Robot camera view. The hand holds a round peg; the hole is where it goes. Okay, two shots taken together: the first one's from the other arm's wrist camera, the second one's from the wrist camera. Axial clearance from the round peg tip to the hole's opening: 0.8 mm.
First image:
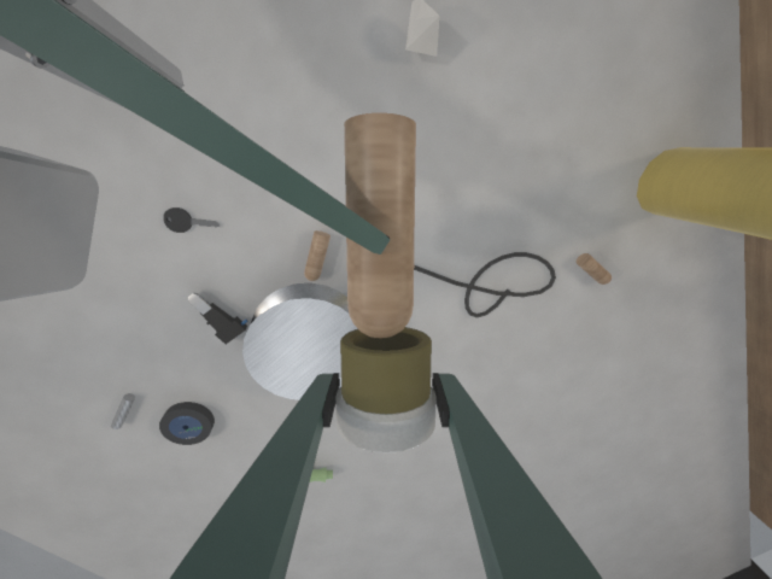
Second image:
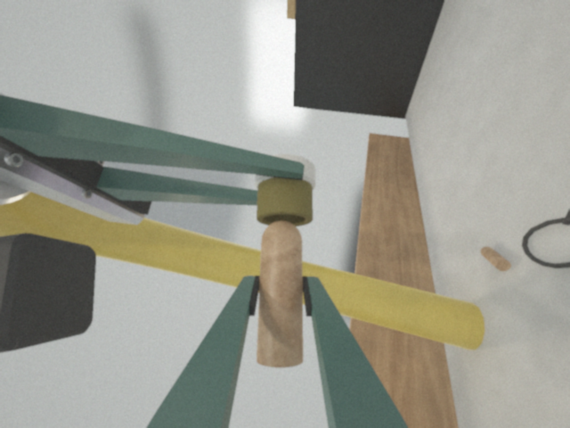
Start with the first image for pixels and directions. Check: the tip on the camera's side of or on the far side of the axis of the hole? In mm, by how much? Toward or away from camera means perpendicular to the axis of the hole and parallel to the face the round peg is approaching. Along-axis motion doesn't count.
camera's side, 1 mm
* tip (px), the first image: [380, 336]
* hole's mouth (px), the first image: [385, 337]
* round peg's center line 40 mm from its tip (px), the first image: [380, 169]
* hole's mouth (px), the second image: [284, 220]
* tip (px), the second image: [282, 221]
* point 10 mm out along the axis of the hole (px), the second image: [284, 245]
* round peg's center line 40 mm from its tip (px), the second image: [280, 330]
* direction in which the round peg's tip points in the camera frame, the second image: [0.01, -0.96, 0.29]
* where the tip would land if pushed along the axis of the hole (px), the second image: [282, 219]
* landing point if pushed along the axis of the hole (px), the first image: [380, 339]
